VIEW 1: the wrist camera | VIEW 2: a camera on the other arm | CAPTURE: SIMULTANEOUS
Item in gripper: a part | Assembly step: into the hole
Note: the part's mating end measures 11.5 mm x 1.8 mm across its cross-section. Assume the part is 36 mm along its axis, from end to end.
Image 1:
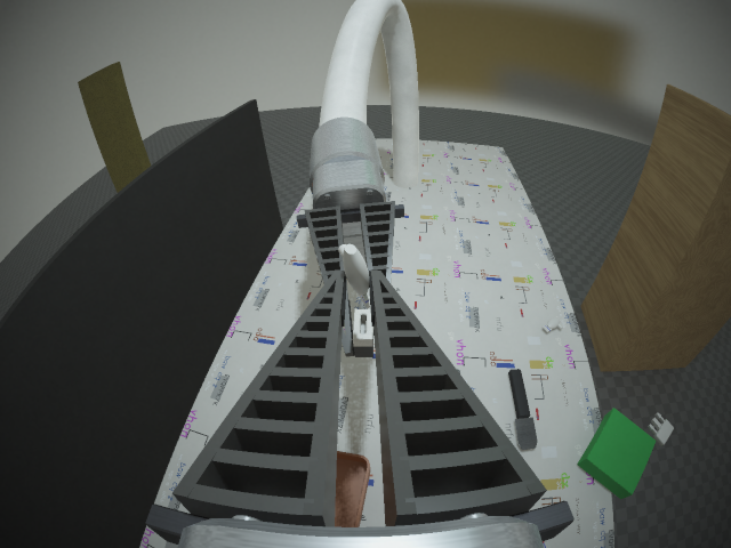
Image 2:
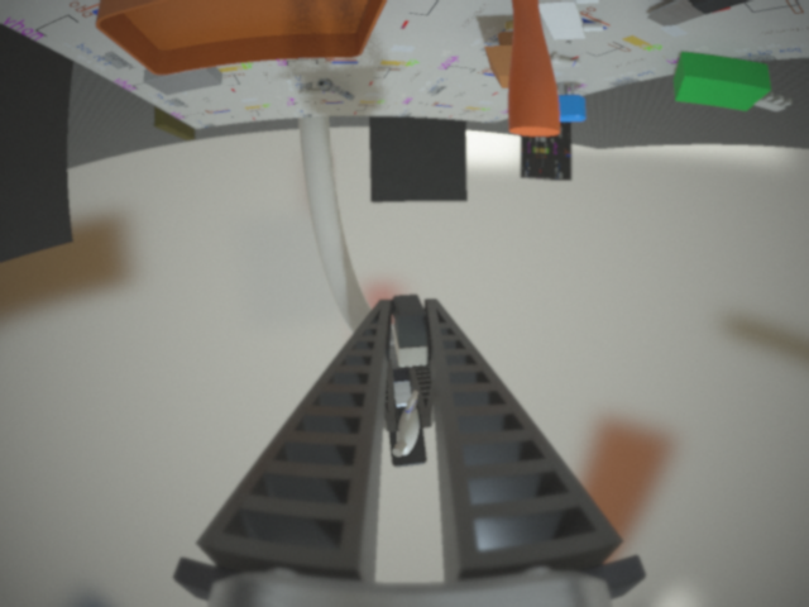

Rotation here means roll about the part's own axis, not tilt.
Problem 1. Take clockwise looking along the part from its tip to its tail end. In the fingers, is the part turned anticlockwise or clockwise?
clockwise
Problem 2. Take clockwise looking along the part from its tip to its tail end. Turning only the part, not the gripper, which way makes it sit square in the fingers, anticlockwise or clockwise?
anticlockwise
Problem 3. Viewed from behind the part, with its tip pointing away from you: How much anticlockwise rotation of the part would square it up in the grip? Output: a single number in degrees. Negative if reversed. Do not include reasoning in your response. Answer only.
-24
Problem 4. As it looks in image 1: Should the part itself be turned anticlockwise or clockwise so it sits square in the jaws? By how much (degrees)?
clockwise, 24 degrees
